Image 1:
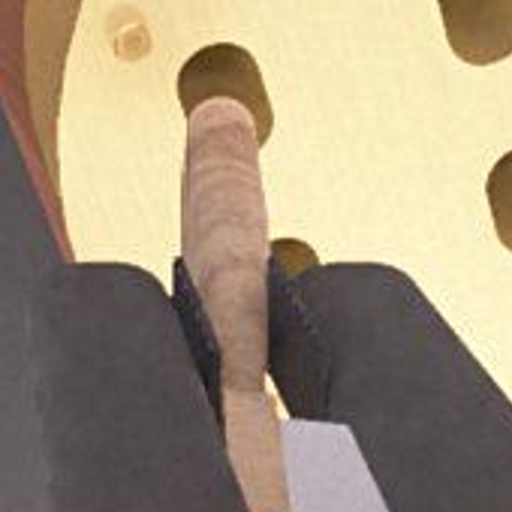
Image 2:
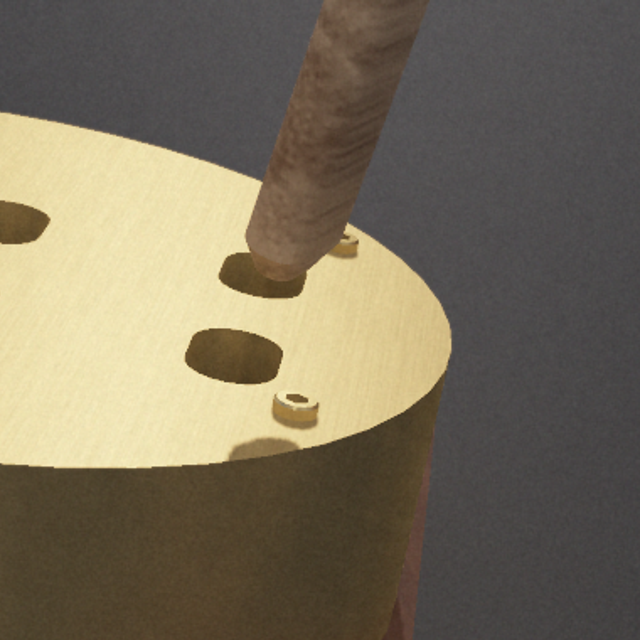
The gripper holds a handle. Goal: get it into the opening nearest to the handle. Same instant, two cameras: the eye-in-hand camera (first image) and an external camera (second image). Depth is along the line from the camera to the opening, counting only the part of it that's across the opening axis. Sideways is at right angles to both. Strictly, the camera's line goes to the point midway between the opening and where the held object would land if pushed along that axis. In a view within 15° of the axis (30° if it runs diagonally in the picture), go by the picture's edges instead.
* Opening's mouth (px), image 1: x=225, y=103
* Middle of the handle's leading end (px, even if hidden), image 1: x=216, y=146
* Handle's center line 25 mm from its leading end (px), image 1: x=221, y=209
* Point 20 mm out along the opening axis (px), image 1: x=262, y=168
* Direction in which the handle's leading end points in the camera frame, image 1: [0.12, -0.37, 0.92]
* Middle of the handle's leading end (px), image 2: x=283, y=264
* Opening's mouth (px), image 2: x=234, y=355
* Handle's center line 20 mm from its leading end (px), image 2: x=335, y=117
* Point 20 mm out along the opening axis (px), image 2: x=263, y=196
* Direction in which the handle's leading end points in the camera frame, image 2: [-0.30, 0.78, 0.55]
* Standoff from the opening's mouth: 13 mm
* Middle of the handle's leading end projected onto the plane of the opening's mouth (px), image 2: x=264, y=366
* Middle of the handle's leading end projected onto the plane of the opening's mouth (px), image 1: x=194, y=104

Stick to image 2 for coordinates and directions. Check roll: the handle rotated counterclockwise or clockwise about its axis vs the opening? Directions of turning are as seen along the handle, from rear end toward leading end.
Clockwise

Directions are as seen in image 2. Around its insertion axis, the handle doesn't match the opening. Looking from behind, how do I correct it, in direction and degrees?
Counter-clockwise by 25°

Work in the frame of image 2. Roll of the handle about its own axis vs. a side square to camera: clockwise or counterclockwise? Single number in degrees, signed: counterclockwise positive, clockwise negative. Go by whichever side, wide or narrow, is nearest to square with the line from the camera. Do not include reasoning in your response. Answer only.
-24

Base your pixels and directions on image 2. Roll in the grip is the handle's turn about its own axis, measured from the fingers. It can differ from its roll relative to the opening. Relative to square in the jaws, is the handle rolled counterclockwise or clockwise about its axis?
Clockwise

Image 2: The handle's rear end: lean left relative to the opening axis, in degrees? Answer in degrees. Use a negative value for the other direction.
-8

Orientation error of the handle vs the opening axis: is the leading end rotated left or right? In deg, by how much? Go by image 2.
8 deg left

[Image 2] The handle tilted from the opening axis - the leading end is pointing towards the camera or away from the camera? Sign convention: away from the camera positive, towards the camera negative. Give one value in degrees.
12

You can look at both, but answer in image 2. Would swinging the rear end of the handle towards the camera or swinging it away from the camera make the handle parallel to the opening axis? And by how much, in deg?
12 deg away

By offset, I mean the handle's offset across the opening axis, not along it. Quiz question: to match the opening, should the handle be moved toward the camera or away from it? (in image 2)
Away from it

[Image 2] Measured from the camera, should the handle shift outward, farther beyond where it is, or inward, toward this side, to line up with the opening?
Outward

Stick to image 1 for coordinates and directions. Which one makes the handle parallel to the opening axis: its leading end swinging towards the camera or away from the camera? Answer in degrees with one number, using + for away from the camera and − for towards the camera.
-13

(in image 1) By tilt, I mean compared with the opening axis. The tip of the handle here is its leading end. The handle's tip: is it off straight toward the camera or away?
Away, by 13°.

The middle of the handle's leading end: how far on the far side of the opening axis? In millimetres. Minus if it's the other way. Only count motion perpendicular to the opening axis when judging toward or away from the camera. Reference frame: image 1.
-2

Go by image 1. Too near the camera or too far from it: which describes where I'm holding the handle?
Too near the camera.
